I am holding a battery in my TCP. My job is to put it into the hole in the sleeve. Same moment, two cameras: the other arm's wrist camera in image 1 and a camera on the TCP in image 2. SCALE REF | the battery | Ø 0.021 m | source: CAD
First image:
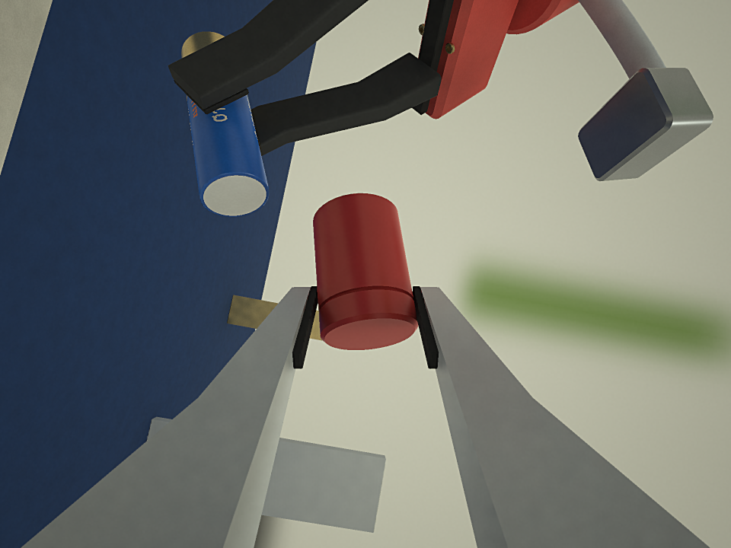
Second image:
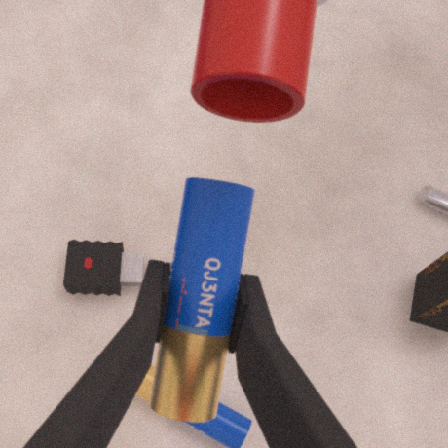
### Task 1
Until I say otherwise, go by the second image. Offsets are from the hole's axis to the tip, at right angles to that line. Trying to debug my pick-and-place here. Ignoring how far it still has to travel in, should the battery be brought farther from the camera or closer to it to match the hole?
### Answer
Closer
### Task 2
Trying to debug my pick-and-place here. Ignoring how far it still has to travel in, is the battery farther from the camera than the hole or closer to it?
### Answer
Farther
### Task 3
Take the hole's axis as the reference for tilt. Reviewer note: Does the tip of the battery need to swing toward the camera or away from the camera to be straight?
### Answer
The tip needs to swing 10° away from the camera.
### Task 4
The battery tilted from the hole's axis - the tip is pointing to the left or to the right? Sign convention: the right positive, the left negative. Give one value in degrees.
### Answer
2
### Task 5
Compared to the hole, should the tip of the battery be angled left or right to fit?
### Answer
Left.
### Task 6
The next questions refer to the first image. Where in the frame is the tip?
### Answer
(235, 196)
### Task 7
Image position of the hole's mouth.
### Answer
(355, 219)
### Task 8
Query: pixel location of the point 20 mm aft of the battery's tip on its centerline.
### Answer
(227, 150)
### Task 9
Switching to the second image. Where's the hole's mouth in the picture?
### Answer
(246, 100)
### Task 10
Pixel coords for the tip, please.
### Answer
(220, 183)
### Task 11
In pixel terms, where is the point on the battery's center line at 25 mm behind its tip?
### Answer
(206, 265)
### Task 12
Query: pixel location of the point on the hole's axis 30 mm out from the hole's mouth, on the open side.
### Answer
(229, 226)
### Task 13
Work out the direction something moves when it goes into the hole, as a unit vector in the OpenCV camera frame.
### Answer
[0.14, -0.98, 0.11]
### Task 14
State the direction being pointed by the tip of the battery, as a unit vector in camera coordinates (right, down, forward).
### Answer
[0.16, -0.98, -0.06]
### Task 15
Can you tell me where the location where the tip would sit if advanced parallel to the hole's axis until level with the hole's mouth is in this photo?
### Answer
(225, 149)
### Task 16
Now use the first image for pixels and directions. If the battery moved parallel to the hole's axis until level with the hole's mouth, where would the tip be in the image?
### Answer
(234, 224)
